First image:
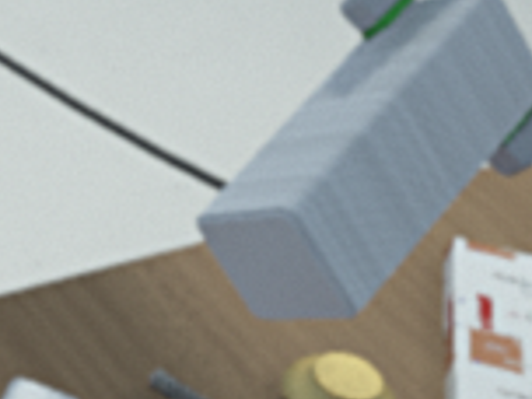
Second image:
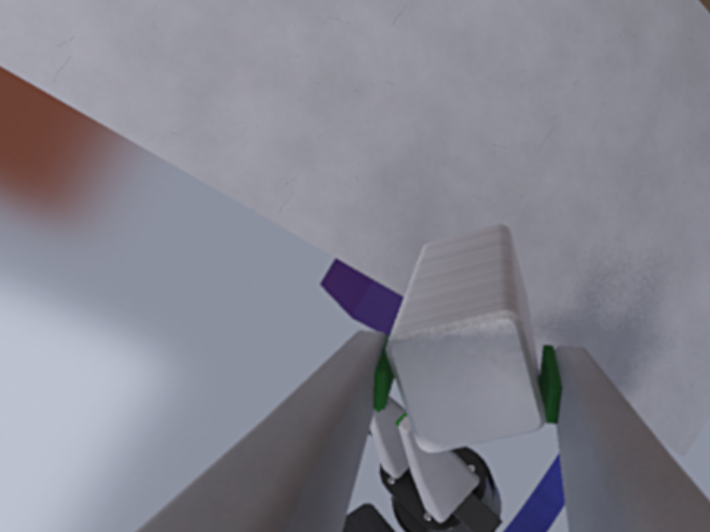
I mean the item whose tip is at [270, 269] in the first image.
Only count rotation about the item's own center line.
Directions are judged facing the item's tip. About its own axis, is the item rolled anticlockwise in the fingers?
No

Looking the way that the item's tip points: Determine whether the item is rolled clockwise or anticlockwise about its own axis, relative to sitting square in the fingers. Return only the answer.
Anticlockwise

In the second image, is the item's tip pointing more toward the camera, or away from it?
Away
